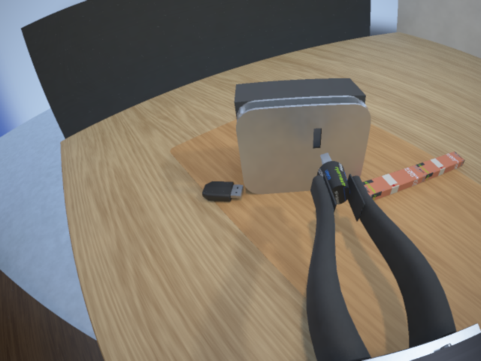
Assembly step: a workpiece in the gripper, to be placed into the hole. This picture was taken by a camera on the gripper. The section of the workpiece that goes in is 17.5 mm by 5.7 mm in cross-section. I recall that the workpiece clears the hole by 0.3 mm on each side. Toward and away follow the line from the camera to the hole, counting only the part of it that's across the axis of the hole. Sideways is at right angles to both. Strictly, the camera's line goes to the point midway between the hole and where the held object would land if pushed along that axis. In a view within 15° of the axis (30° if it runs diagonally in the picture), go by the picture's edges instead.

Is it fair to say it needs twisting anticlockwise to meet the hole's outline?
No

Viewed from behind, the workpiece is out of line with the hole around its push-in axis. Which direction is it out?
Counterclockwise

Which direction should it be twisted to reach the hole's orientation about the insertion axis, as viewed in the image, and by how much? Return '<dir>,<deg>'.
clockwise,14

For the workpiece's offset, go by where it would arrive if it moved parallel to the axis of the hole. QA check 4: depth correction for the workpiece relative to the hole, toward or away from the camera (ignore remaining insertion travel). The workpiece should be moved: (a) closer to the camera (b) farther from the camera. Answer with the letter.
a

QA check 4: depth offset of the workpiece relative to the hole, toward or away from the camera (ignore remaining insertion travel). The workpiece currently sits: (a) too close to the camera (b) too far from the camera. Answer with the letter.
b

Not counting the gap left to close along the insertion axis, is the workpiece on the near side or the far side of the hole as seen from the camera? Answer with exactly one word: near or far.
far

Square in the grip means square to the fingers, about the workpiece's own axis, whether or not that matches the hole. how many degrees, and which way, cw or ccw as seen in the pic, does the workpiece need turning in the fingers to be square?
21° cw

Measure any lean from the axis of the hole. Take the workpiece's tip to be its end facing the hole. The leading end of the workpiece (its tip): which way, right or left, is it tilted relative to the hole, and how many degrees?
Left, 2°

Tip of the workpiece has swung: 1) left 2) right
1

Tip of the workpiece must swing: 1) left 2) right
2
